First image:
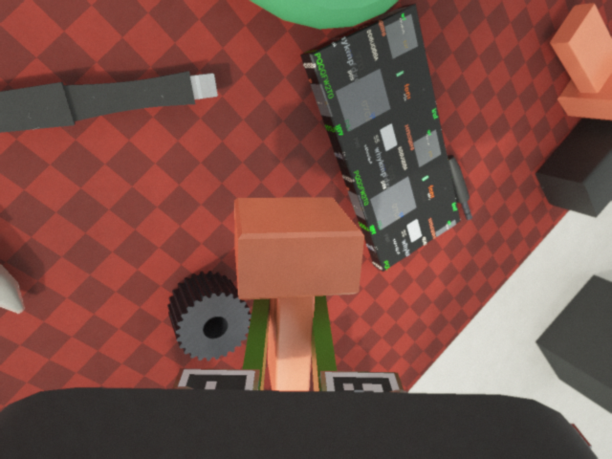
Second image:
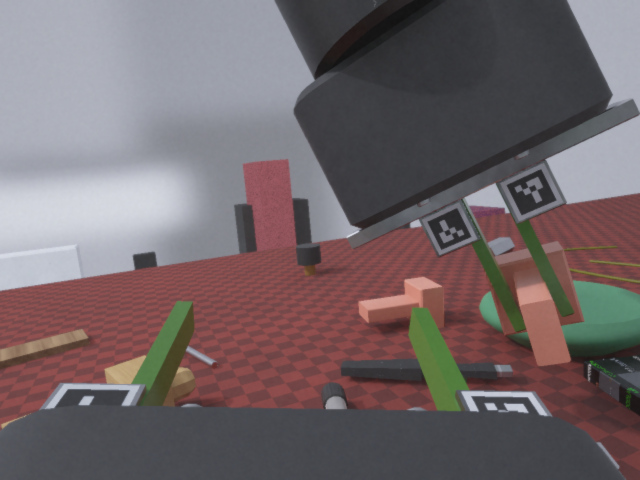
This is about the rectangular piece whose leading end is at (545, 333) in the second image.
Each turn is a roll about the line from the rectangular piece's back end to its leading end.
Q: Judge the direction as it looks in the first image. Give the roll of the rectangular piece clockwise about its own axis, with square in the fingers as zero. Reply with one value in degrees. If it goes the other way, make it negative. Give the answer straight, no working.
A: -9

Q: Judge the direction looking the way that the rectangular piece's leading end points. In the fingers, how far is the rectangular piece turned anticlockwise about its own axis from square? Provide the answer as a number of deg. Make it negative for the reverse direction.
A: 9

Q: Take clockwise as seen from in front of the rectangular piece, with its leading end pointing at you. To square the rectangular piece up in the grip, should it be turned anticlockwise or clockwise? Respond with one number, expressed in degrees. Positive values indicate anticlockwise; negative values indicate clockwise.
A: 9

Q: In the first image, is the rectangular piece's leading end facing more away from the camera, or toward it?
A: Away
